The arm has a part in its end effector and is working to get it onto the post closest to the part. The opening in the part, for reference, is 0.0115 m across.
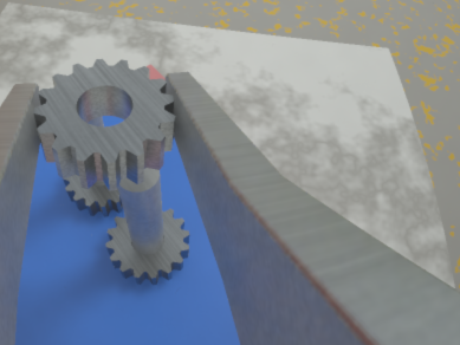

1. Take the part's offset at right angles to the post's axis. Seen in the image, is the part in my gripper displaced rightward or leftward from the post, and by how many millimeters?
Leftward, 5 mm
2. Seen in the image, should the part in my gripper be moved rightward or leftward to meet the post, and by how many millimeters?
Rightward, 5 mm
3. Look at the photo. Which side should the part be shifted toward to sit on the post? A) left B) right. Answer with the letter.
B
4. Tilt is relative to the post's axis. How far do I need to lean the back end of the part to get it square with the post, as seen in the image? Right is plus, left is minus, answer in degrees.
-5°
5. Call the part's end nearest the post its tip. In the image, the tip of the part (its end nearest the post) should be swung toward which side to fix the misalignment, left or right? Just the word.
right
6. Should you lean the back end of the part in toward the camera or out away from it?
toward
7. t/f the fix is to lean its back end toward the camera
true
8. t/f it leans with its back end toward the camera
false
